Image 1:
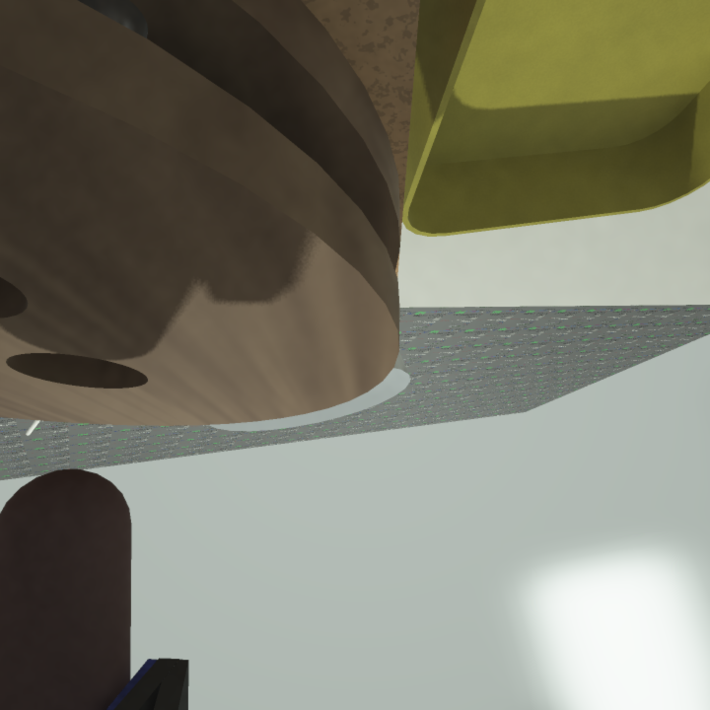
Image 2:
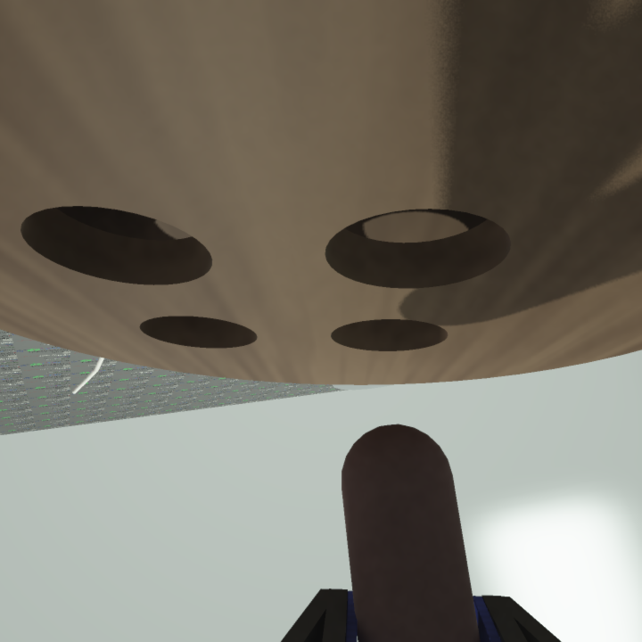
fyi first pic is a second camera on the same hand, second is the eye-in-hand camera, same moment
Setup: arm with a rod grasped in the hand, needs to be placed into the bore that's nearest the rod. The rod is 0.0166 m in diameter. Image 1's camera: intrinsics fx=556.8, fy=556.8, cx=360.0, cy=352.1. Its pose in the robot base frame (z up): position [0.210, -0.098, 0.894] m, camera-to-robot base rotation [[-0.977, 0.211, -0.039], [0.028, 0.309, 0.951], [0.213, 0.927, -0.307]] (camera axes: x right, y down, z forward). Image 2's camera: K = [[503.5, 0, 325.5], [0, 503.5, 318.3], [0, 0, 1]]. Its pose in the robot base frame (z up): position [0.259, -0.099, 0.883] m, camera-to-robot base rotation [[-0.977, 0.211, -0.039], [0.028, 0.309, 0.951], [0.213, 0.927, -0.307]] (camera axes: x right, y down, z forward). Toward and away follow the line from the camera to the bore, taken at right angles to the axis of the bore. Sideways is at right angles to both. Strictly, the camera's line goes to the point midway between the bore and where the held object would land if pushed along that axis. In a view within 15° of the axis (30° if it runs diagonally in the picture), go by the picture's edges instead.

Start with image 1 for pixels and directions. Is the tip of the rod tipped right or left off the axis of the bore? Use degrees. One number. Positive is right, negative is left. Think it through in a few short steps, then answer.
Tip at (67, 470)
20 mm back along its center line: (61, 627)
If it were straight, that would be at (38, 629)
The difference has a component of 23.1 px right
At about 8.77 px/mm, that's 23.1 / 8.77 = 2.6 mm
Its tail end leans asin(2.6 / 20) = 7° that way, so its tip points left
Final answer: -7

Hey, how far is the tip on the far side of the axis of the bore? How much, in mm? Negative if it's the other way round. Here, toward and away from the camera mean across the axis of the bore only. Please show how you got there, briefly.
Image 1: tip at (67, 470), bore at (80, 372)
Image 2: tip at (388, 425), bore at (388, 337)
Let g be the gap along the axis, d the offset away from image 1's camera, and s the offset to the right in image 1
s ≈ 0.7 mm
In image 1 it looks 13.7 mm out along the axis: 0.97 g + 0.23 d = 13.7
In image 2 it looks -0.1 mm across the axis (right is positive): -0.57 d + 0.82 s = -0.1
Solving: g = 13.8 mm, d = 1.2 mm
Final answer: 1.2
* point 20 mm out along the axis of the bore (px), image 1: (53, 517)
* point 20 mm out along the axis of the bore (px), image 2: (390, 467)
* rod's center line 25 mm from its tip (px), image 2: (413, 606)
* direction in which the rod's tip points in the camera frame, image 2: [-0.10, -0.96, 0.27]
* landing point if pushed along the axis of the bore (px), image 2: (387, 339)
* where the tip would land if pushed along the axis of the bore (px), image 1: (85, 375)
